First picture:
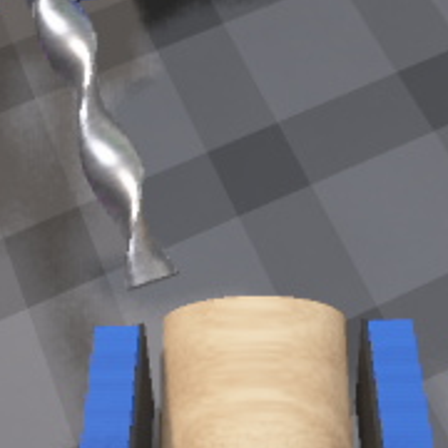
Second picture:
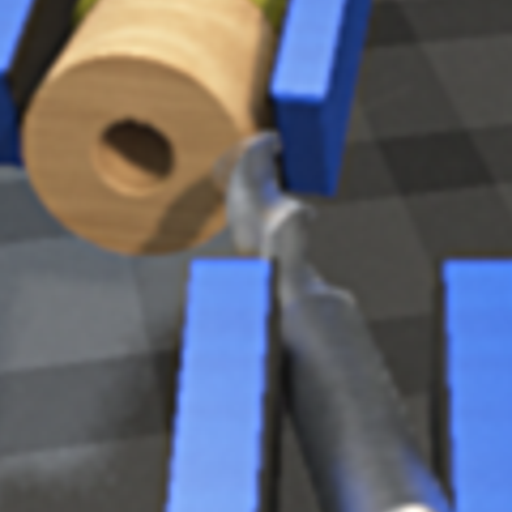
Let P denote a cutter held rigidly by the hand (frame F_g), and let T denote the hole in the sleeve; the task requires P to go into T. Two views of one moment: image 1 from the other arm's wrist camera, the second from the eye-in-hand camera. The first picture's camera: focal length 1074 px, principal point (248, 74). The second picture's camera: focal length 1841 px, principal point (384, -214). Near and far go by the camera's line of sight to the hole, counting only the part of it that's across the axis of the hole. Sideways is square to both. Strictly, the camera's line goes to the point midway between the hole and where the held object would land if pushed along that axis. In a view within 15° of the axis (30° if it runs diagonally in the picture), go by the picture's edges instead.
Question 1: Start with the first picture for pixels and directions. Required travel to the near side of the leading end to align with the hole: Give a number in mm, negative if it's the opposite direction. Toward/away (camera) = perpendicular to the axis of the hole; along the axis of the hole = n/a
-2.8
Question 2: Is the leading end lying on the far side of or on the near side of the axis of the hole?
near side
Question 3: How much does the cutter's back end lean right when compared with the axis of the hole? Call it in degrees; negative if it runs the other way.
-20
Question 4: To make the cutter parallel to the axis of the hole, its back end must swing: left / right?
right
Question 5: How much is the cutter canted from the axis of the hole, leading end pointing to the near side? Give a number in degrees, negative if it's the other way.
-11
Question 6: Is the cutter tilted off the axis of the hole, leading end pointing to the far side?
yes
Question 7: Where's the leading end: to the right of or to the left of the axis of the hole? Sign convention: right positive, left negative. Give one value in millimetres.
-10.5
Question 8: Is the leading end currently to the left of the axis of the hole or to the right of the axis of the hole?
left
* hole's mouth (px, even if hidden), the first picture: (253, 323)
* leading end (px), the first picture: (153, 281)
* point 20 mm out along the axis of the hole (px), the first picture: (249, 151)
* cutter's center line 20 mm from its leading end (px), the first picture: (92, 109)
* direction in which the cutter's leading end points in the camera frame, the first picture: [0.36, 0.89, -0.27]
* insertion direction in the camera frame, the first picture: [0.02, 0.88, -0.48]
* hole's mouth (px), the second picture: (134, 157)
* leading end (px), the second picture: (245, 157)
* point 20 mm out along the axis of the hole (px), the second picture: (60, 297)
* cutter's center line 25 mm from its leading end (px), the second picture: (294, 281)
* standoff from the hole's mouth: 3.8 mm
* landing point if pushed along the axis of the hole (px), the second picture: (255, 133)
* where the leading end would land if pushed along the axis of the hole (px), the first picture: (152, 317)
